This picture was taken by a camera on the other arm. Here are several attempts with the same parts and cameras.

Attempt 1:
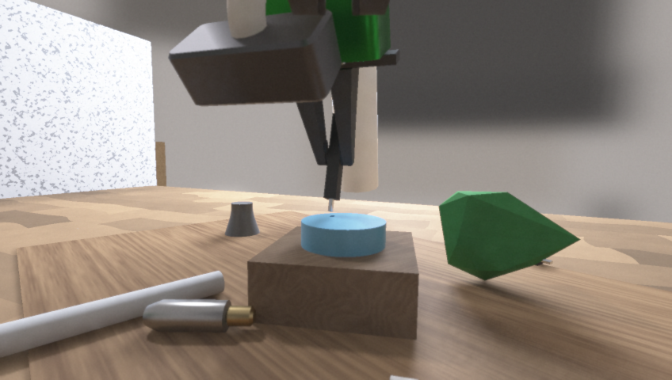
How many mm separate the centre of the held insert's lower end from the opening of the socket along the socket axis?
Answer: 3 mm

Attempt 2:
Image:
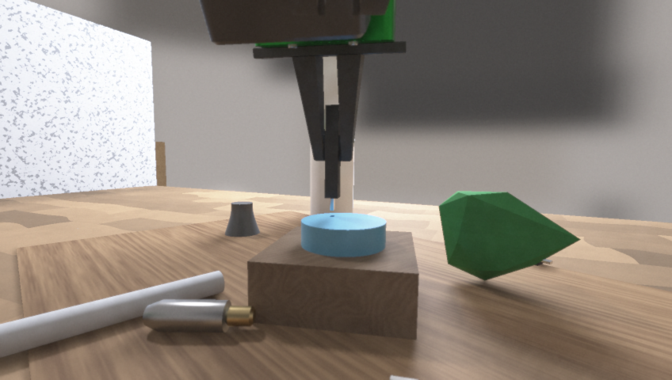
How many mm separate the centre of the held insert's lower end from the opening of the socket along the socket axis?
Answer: 4 mm

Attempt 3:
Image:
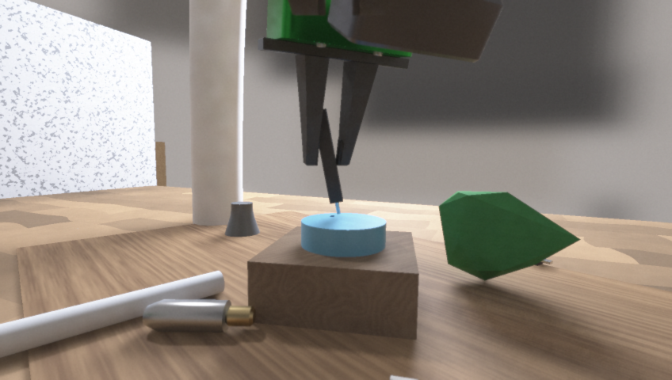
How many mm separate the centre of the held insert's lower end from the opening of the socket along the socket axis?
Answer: 2 mm

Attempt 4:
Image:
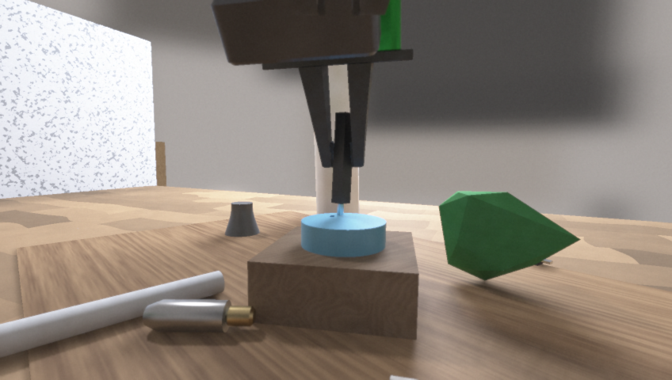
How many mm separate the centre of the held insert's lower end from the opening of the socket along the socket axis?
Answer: 0 mm

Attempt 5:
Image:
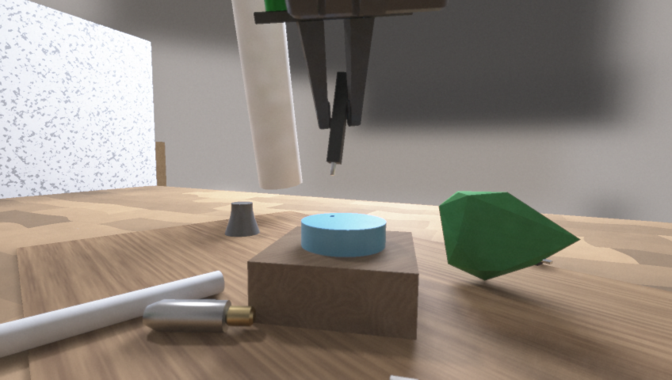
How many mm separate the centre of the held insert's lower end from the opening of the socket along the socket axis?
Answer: 28 mm

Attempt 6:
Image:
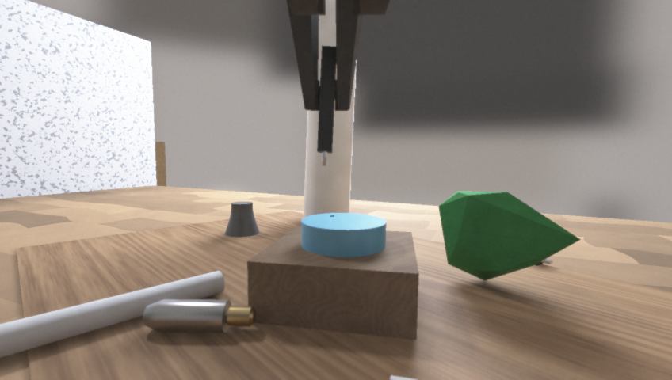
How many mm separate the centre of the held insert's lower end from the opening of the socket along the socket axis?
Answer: 35 mm

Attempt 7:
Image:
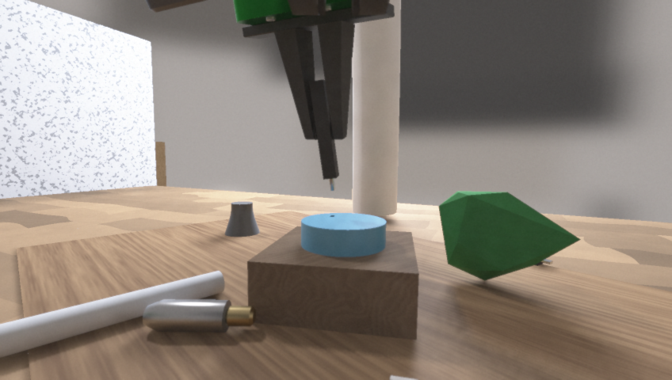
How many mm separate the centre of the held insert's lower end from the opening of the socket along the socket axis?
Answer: 18 mm

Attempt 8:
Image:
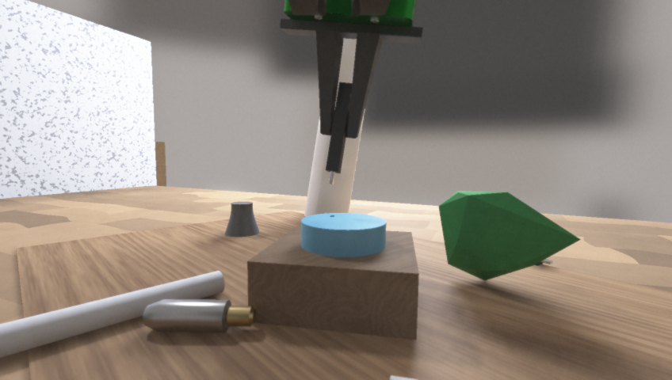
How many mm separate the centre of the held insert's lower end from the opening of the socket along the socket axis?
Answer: 22 mm
